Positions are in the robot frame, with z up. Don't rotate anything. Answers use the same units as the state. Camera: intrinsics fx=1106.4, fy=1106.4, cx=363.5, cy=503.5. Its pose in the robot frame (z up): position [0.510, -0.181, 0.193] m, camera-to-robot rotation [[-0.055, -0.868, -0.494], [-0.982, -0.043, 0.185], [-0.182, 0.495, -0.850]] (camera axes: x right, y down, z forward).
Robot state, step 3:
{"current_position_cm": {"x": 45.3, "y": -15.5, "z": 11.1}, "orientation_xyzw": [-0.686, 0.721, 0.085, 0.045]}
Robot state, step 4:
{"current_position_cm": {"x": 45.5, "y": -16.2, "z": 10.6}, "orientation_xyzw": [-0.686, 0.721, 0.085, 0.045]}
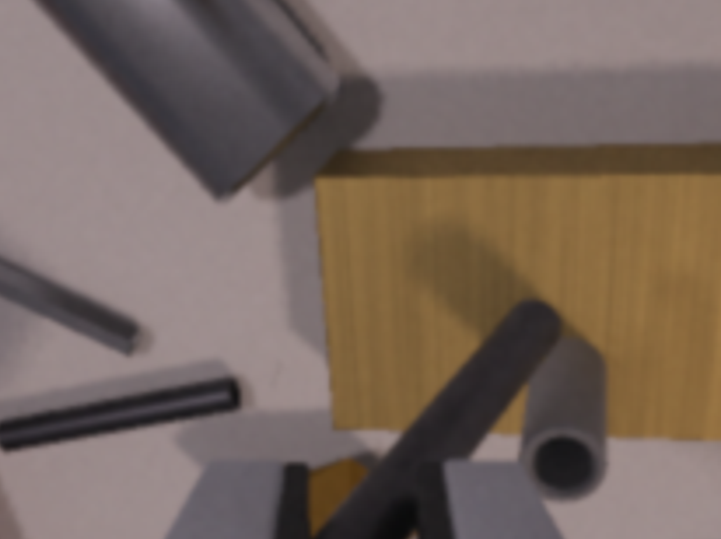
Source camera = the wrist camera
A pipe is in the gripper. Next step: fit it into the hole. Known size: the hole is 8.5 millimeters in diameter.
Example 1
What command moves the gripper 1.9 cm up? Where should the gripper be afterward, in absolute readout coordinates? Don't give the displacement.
{"x": 45.5, "y": -16.2, "z": 12.5}
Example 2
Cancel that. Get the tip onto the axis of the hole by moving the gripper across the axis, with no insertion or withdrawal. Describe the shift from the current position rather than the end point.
{"x": -2.5, "y": -0.4, "z": 0.0}
